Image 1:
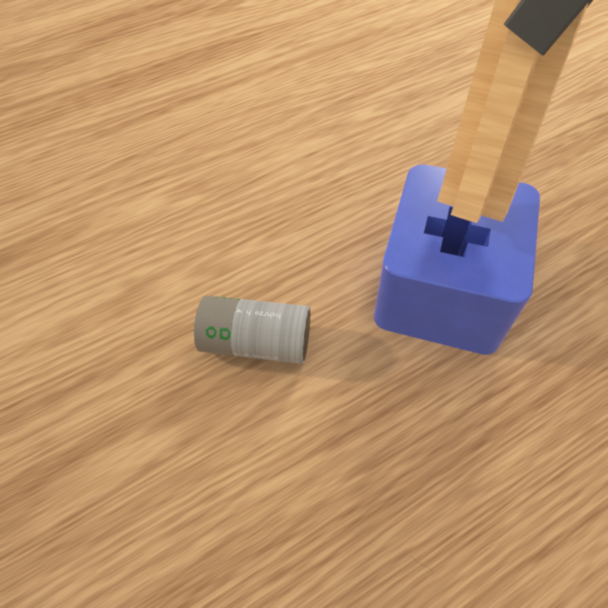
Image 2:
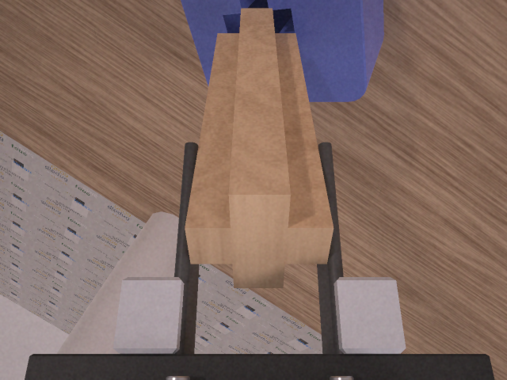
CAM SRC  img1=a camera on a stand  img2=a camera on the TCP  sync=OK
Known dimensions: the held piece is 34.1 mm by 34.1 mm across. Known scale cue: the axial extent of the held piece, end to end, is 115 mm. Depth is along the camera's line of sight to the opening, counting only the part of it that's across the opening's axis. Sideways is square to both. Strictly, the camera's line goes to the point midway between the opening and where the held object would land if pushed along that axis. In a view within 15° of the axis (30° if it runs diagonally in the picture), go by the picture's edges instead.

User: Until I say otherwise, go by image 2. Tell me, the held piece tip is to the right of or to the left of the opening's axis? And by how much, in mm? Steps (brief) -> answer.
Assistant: Tip at x=256, y=47, opening at x=258, y=26
Gap along the axis ≈ 15.5 mm
Pushed straight in, it lands at x=268, y=33
Its miss has a component of 11.6 px right
Scale that way ≈ 2.18 px/mm
Offset = 11.6 / 2.18 = 5.3 mm
So: 5.3 mm right
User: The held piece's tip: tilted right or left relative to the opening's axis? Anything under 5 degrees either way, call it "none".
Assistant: left
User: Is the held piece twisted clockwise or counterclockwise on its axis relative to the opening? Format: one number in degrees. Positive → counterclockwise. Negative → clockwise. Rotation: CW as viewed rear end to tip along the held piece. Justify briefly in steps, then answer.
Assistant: Across its tip, its midline runs from x=218, y=47 to x=294, y=47
Matched to the opening, that would run from x=219, y=55 to x=294, y=39
So it's rolled about 13° clockwise
So: -13
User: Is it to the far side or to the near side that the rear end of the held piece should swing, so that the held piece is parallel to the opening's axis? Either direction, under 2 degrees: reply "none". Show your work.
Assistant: Tip at x=256, y=47
50 mm back along its center line: x=257, y=105
If it were straight, that would be at x=209, y=107
The difference has a component of 26.9 px to the near side
At about 2.1 px/mm, that's 26.9 / 2.1 = 12.8 mm
Its rear end leans asin(12.8 / 50) = 15° that way, so its tip points to the far side
So: far side
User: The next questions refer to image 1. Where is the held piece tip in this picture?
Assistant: x=472, y=206
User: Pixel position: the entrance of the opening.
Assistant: x=457, y=231
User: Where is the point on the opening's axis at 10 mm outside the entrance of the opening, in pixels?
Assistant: x=461, y=218
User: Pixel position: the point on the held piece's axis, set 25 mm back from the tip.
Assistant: x=487, y=160
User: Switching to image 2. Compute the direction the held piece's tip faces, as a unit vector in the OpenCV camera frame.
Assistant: [0.00, -0.66, 0.75]
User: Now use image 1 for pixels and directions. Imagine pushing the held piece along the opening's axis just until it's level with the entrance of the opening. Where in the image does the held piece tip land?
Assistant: x=464, y=227
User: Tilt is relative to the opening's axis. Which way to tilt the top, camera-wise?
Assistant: Toward the camera.
